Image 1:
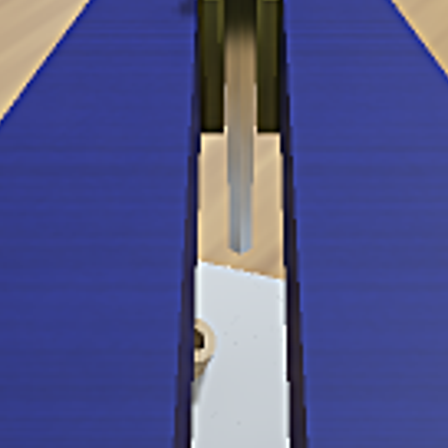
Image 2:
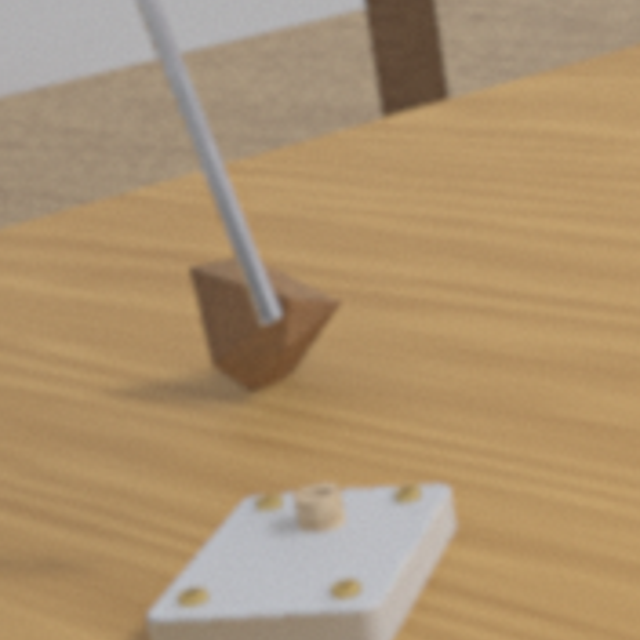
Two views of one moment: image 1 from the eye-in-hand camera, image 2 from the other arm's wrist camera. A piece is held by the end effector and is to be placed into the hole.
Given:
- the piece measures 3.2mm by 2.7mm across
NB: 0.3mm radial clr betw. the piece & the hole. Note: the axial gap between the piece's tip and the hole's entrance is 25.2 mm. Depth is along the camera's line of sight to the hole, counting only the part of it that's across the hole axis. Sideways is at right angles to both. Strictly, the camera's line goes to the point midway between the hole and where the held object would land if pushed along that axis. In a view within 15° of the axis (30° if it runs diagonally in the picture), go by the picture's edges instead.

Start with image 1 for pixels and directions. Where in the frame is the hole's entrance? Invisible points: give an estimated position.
(191, 338)

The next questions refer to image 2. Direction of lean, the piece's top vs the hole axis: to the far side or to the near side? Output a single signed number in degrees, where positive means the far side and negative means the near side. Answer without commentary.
18.6

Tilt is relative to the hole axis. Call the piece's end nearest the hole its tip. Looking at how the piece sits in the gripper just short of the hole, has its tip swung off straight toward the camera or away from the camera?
Its tip has swung 18.6° toward the camera.

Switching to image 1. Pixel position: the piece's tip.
(240, 242)

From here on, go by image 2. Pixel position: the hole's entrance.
(316, 492)

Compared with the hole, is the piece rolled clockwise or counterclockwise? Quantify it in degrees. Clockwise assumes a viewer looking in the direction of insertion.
Hard to tell from this view: probably between 1.0° clockwise and 34.0° counterclockwise. I'd look again from closer, or from another side.

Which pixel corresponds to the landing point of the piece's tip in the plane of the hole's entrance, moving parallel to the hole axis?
(303, 493)

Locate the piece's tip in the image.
(271, 321)

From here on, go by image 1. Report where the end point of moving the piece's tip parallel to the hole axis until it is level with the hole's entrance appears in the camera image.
(190, 352)

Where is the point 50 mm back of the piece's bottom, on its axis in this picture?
(240, 59)

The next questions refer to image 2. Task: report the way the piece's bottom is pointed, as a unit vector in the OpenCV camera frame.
[0.35, 0.93, 0.07]

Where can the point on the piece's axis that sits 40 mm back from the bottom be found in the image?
(164, 44)

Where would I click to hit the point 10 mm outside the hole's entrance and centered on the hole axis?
(304, 425)

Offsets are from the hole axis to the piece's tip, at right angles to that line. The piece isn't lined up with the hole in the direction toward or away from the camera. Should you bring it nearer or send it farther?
Nearer

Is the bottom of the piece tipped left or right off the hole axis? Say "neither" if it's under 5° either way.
Right

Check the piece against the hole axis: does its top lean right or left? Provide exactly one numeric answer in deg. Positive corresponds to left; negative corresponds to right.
11.0

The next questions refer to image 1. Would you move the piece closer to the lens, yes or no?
No

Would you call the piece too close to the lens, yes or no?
Yes
